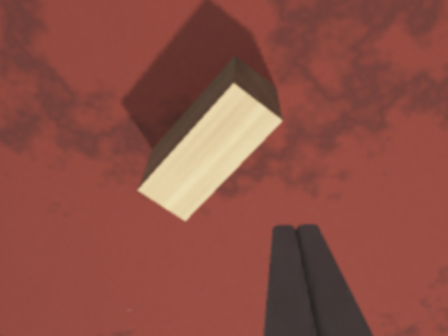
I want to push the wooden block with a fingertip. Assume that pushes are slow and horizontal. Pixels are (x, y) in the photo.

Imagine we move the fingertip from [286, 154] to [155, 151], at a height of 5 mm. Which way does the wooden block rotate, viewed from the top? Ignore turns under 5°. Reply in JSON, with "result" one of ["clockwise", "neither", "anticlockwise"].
{"result": "clockwise"}
